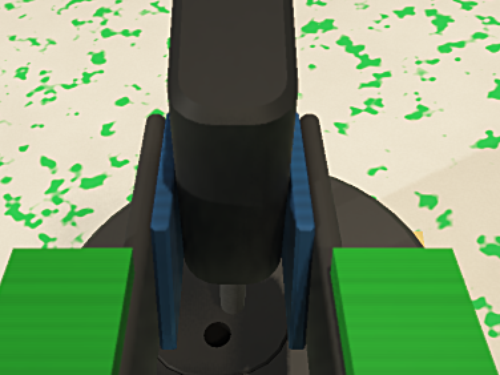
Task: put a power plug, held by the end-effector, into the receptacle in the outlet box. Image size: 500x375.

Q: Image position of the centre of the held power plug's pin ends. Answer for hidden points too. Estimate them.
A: (232, 259)

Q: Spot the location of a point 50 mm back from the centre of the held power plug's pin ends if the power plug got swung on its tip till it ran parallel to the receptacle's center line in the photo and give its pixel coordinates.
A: (184, 77)

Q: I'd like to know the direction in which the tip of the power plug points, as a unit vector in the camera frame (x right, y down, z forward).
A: [0.00, 0.56, 0.83]

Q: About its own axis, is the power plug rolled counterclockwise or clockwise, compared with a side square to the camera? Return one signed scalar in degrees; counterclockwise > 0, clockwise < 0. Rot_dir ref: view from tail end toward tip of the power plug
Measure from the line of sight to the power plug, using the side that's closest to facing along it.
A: 0

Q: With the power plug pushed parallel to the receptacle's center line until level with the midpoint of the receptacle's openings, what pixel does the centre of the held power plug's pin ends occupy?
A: (239, 285)

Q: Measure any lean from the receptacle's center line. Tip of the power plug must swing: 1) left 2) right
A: 2

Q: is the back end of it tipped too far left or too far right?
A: right

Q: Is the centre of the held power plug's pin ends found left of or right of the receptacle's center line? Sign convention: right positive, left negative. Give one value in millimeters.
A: 4.3

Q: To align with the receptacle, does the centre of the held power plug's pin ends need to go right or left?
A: Left

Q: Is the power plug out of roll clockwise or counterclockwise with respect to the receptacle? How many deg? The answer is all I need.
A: Counterclockwise, 1°

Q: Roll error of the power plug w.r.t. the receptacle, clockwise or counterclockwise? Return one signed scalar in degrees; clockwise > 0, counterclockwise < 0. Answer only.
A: -1

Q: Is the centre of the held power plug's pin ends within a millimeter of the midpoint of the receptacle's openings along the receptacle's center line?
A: No

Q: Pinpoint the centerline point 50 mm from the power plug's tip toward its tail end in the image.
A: (232, 73)

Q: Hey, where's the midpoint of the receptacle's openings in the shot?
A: (218, 290)

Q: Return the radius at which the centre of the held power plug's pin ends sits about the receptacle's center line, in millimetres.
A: 4.3 mm
